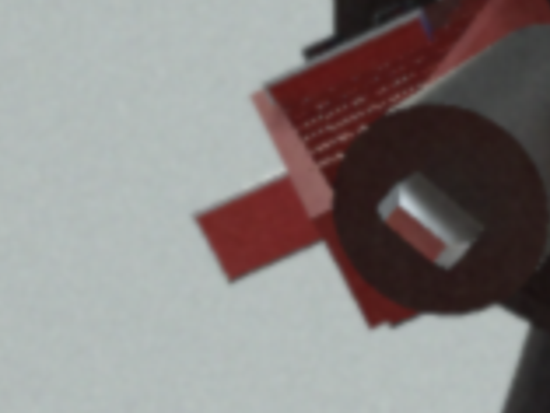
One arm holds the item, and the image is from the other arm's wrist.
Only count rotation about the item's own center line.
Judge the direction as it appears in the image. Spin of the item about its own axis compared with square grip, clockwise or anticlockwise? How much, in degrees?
Anticlockwise, 24 degrees
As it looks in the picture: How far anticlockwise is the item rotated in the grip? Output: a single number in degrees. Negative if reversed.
24
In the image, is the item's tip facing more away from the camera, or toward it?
Toward
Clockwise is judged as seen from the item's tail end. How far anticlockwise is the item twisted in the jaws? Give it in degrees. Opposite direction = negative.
-24
